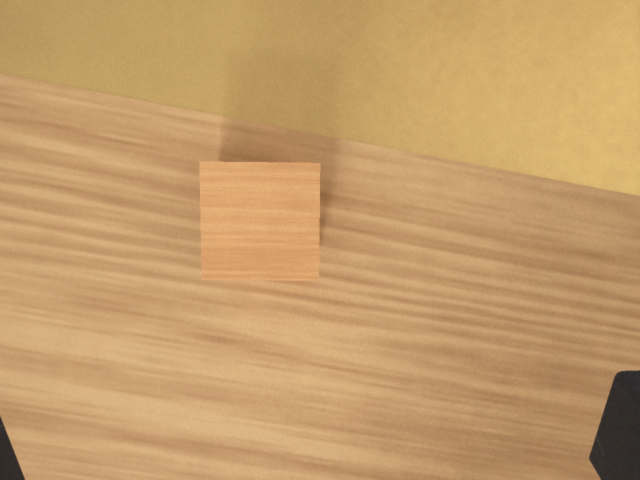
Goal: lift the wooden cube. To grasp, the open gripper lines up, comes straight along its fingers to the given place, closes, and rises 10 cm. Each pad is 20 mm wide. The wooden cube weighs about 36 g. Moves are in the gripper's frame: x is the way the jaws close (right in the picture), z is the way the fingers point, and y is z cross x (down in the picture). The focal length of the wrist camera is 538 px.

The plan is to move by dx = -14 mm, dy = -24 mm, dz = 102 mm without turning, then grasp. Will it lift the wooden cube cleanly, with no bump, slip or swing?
Yes
